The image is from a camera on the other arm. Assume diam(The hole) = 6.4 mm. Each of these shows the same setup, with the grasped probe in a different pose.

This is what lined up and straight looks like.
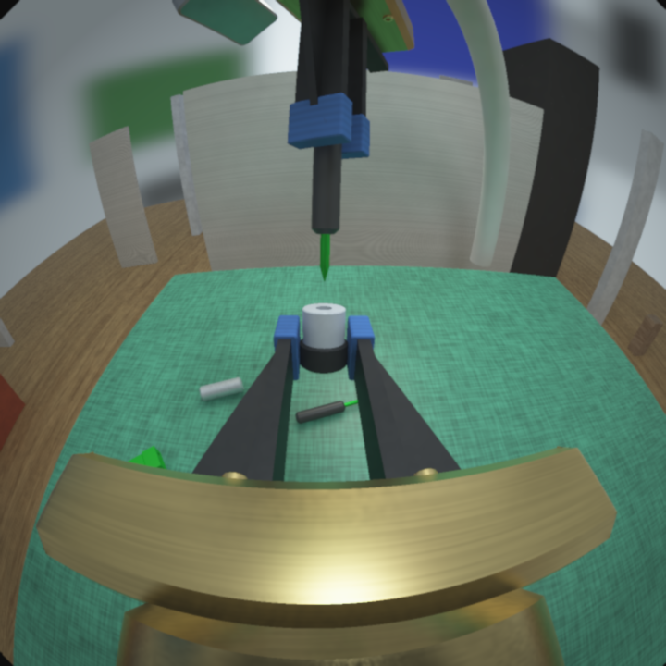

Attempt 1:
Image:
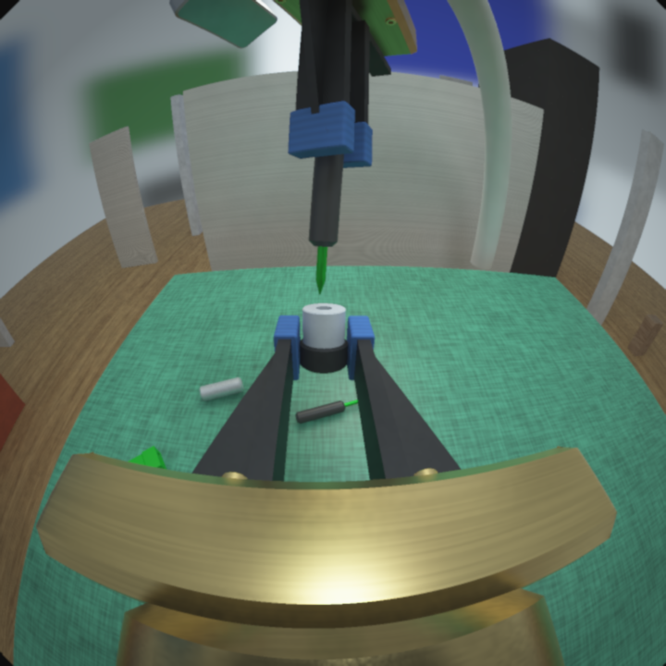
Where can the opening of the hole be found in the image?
x=324, y=308
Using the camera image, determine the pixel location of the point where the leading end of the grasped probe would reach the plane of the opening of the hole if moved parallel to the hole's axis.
x=319, y=310
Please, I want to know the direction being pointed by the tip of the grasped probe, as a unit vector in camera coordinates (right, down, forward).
[-0.07, 0.95, 0.32]
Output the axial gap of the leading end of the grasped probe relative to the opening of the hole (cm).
0.60 cm

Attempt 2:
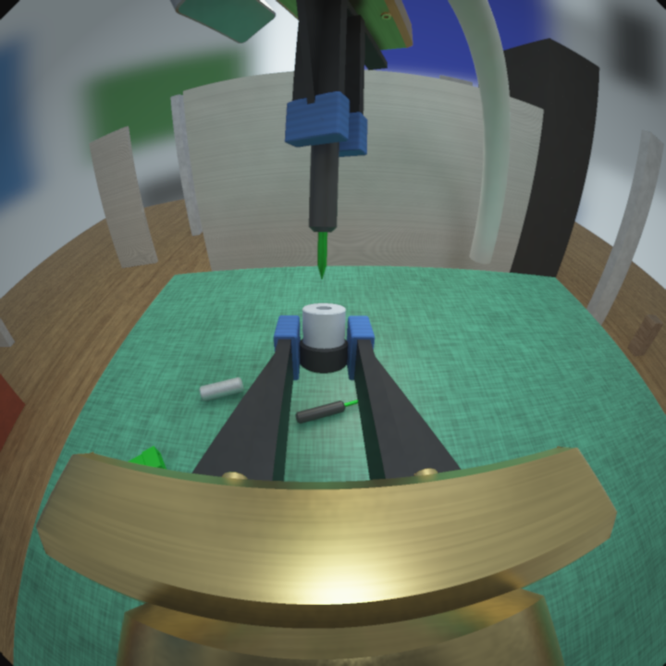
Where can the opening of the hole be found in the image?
x=324, y=308
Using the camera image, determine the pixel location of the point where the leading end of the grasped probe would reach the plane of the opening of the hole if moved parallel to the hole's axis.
x=321, y=307
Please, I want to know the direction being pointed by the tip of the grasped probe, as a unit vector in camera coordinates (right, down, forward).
[-0.03, 0.94, 0.34]
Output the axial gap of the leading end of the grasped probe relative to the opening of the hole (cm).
1.14 cm

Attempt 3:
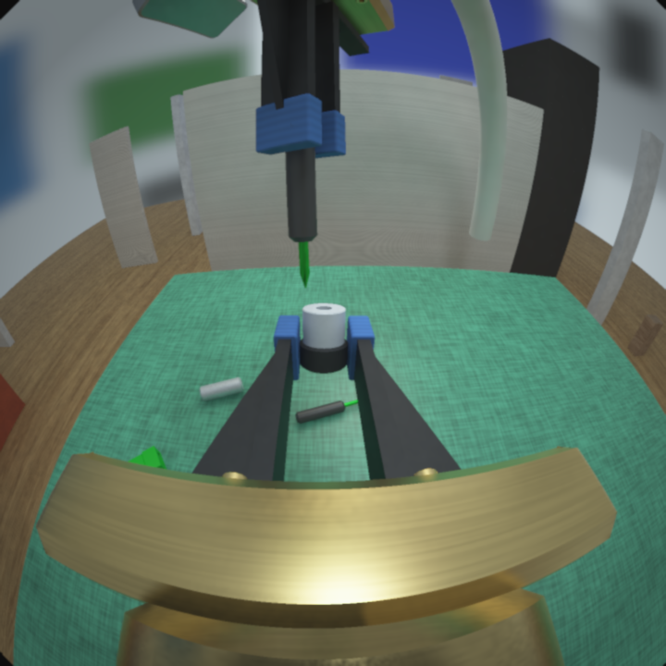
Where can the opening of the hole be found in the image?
x=324, y=308
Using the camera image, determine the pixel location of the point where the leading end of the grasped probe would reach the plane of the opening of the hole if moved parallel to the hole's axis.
x=305, y=308
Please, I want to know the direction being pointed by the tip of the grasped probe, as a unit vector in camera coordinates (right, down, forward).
[0.02, 0.91, 0.42]
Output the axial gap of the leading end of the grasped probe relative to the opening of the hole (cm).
0.80 cm

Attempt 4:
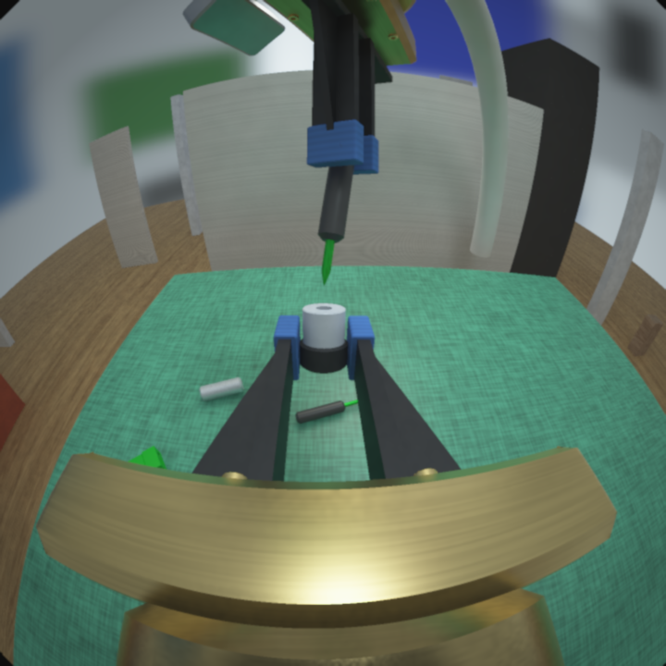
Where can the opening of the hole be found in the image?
x=324, y=308
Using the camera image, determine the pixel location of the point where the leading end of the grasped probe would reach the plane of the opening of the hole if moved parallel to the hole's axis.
x=323, y=306
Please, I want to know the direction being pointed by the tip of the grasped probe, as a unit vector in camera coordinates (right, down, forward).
[-0.13, 0.99, 0.08]
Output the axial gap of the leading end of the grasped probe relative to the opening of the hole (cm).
0.87 cm
